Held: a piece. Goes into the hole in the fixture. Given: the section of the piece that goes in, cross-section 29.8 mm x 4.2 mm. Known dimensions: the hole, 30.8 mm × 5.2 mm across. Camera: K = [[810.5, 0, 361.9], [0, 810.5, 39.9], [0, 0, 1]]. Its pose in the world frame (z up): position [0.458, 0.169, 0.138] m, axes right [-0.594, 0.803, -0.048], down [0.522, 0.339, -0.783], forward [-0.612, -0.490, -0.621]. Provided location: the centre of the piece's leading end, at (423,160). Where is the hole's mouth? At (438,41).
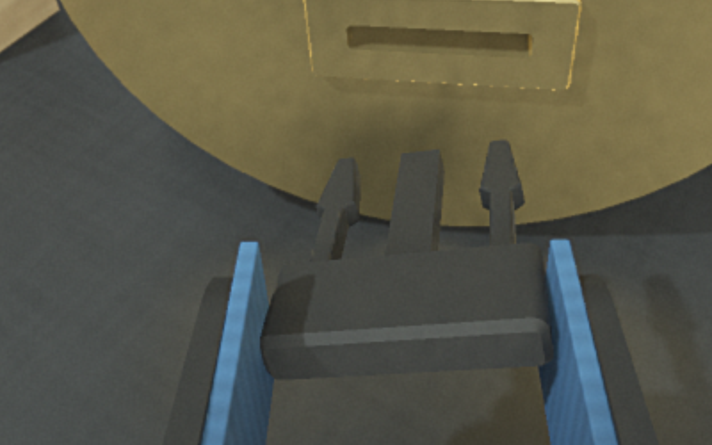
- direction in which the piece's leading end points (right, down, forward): [0.14, -0.45, 0.88]
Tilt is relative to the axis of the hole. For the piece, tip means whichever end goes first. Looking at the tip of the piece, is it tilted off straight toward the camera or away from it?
Away
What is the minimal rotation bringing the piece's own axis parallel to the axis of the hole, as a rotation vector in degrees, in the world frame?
[-6, 10, -1]
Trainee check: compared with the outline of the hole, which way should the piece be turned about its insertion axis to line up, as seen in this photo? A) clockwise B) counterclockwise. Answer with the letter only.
A
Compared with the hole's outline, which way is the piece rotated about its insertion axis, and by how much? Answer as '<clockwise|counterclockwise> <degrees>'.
counterclockwise 12.2
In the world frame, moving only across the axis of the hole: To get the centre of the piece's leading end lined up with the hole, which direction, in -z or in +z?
+z
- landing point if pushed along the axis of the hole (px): (432,77)
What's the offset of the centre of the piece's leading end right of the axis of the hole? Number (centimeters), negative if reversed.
0.0
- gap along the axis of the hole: 2.0 cm
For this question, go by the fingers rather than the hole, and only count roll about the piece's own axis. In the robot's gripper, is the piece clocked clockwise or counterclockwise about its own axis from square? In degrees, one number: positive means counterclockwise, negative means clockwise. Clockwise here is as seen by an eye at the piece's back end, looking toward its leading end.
11.1
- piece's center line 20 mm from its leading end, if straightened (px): (411,269)
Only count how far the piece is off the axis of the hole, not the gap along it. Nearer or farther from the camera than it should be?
farther
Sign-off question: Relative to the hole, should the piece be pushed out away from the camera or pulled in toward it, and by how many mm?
In toward the camera, 8 mm
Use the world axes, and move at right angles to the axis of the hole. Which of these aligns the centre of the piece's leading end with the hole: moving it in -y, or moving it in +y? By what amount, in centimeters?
0.1 cm +y
